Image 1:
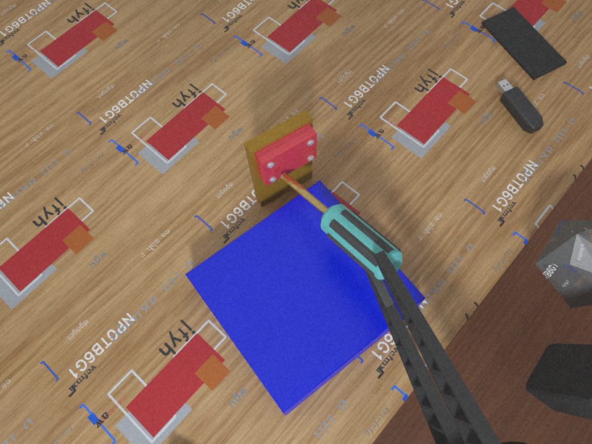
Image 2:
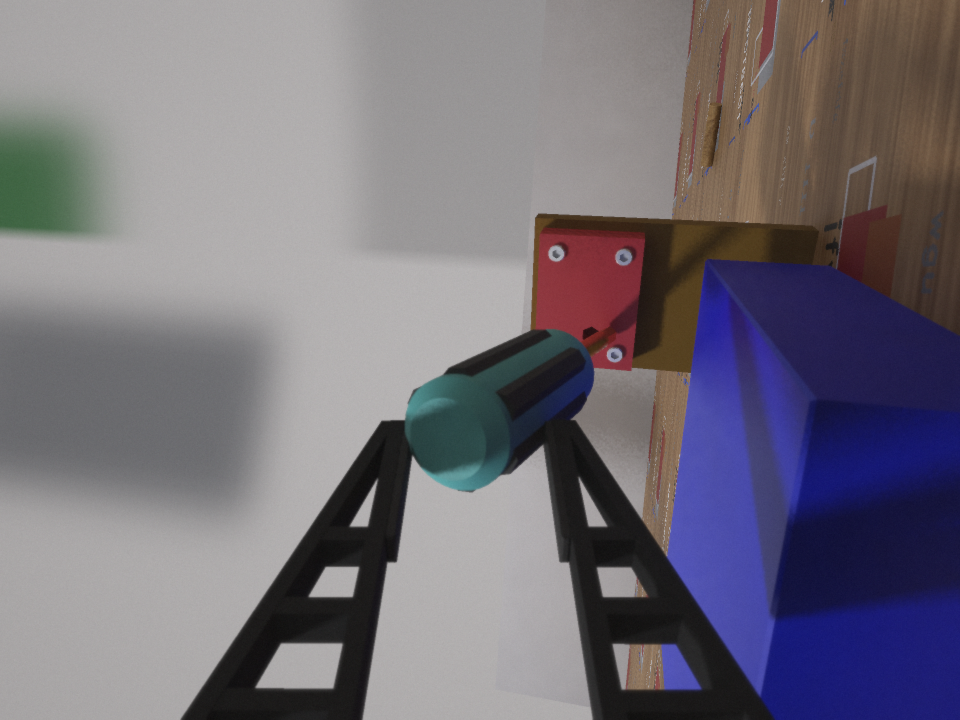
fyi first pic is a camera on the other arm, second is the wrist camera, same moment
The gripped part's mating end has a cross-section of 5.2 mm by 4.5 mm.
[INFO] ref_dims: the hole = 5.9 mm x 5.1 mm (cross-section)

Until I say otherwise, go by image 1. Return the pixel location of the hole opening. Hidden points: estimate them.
(278, 169)
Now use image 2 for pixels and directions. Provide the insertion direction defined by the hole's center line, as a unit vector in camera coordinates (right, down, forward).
[0.22, -0.37, 0.90]
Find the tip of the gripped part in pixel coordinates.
(609, 334)
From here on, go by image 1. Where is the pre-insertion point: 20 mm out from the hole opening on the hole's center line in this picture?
(294, 191)
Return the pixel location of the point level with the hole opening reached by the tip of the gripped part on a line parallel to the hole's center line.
(281, 172)
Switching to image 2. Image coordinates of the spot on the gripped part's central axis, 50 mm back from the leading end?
(554, 370)
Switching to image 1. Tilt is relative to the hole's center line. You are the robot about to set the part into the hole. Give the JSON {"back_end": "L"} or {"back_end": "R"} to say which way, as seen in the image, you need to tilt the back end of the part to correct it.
{"back_end": "L"}
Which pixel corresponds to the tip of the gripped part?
(283, 175)
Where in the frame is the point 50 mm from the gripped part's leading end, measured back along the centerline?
(331, 216)
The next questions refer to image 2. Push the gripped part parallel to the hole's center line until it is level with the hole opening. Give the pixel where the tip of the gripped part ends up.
(609, 331)
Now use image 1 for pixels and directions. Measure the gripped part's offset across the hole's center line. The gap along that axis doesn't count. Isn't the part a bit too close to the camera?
No
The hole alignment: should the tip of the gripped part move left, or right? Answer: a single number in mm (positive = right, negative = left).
-0.4
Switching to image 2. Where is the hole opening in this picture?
(590, 335)
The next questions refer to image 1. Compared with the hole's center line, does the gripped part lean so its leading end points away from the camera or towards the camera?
Away
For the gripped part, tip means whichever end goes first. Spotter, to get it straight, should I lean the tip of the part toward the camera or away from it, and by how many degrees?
Toward the camera, 12°
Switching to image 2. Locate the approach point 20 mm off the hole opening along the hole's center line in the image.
(586, 358)
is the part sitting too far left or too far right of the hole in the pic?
too far right
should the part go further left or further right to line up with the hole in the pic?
further left
